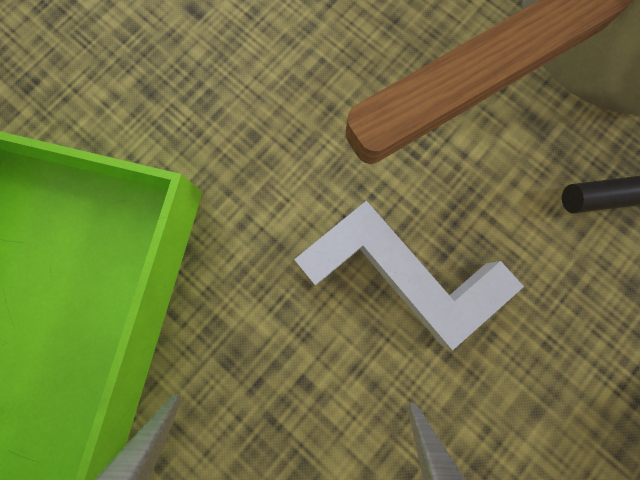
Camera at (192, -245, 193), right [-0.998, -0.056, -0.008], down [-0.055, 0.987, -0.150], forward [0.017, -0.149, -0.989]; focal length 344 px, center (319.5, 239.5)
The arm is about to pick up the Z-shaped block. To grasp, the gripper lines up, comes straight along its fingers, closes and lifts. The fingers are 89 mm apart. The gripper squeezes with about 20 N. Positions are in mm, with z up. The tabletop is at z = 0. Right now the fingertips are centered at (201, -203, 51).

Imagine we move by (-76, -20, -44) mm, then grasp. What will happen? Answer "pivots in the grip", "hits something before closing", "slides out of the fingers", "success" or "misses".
slides out of the fingers

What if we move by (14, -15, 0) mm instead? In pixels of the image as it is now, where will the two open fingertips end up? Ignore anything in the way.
(149, 356) and (372, 363)

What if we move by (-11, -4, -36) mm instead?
(233, 368) and (412, 374)

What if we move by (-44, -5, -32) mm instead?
(298, 372) and (483, 378)
